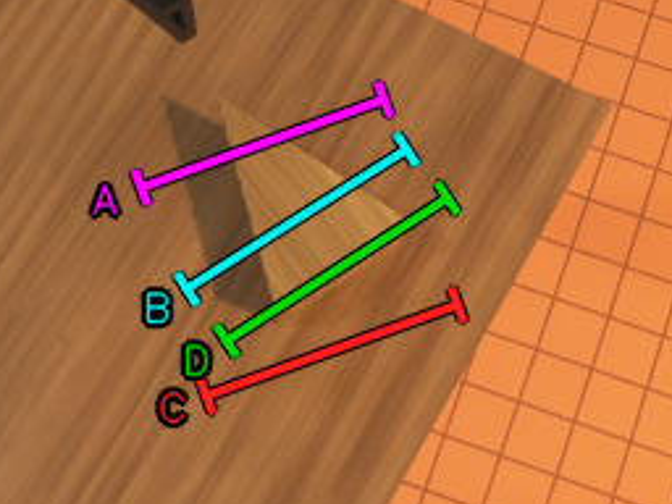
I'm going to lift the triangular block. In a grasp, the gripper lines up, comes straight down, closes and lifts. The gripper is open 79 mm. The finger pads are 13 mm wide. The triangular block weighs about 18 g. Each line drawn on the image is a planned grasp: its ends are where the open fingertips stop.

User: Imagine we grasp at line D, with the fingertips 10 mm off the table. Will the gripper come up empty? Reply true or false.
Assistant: false
